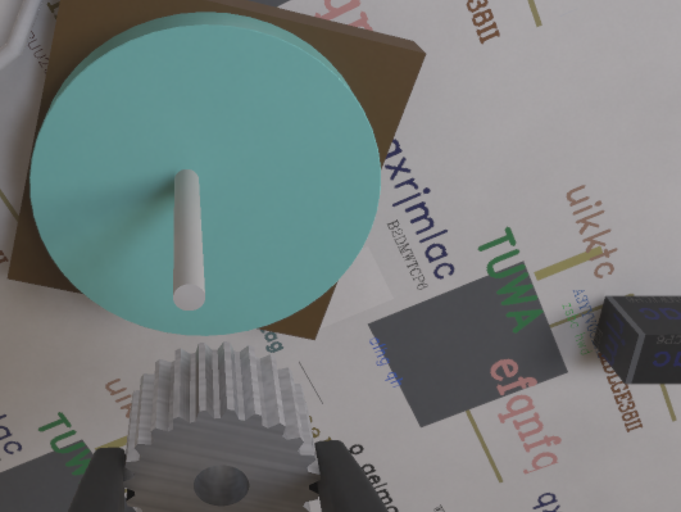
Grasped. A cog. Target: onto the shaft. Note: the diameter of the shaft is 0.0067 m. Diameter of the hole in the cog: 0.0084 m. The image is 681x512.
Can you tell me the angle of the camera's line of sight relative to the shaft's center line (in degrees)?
37°
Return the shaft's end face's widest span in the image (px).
32 px
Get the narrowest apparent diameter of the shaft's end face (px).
26 px
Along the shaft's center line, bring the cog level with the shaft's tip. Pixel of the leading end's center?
[210, 297]
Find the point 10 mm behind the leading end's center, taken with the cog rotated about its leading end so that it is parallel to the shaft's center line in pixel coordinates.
[221, 461]
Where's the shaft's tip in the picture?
[189, 297]
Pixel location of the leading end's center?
[218, 412]
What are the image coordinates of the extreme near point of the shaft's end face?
[188, 284]
